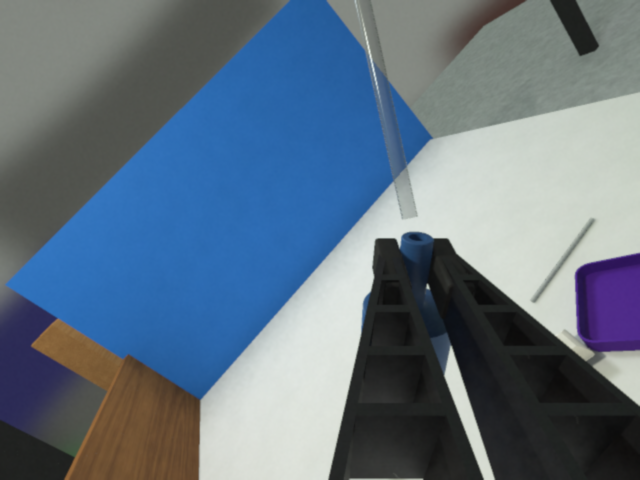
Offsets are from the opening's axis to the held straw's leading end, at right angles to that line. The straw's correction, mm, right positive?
4 mm
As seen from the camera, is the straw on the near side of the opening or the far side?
near
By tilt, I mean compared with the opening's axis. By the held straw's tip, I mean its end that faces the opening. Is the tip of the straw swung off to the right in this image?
Yes.
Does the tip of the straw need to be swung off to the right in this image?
No.
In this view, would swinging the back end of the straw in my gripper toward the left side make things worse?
Yes
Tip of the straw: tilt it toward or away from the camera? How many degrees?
Away, 22°
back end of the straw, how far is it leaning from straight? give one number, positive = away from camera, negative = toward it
+22°
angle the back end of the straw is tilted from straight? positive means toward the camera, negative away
-22°
